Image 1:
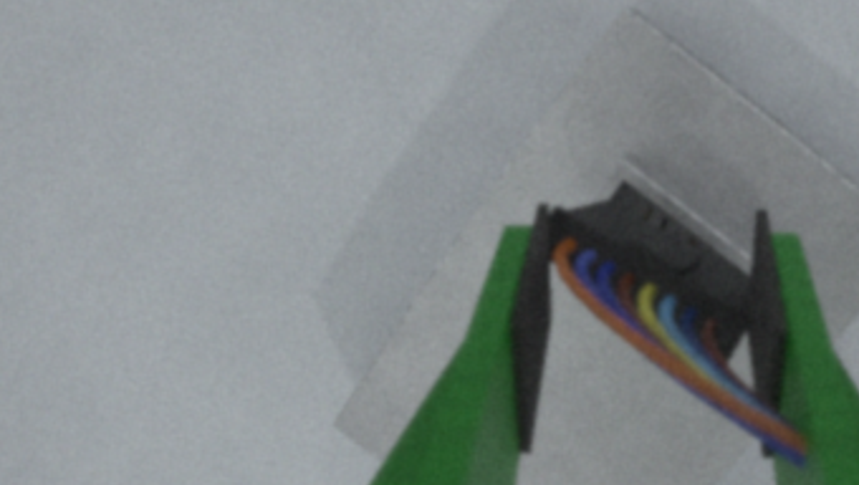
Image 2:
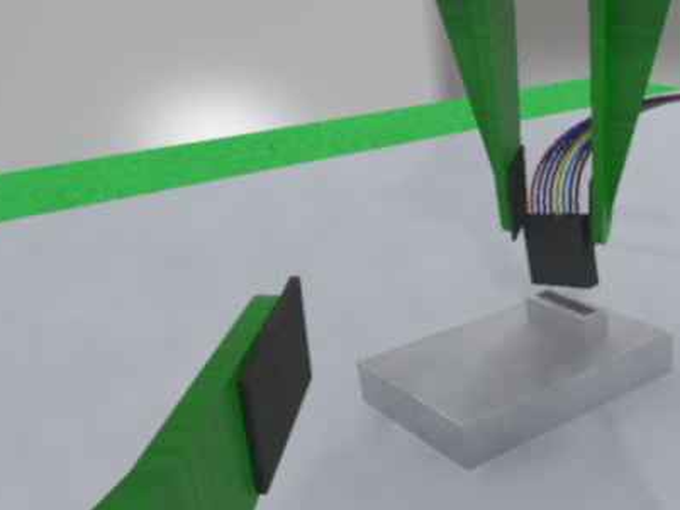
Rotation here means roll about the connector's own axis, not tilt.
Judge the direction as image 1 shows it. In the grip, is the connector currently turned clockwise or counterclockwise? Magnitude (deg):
Clockwise, 26.0°

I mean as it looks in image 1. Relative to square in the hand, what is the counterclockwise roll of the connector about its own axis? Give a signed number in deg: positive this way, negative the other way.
-26.0

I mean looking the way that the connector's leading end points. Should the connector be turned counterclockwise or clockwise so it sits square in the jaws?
Counterclockwise

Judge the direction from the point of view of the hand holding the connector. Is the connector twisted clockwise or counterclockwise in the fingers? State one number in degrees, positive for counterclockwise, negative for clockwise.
-26.0
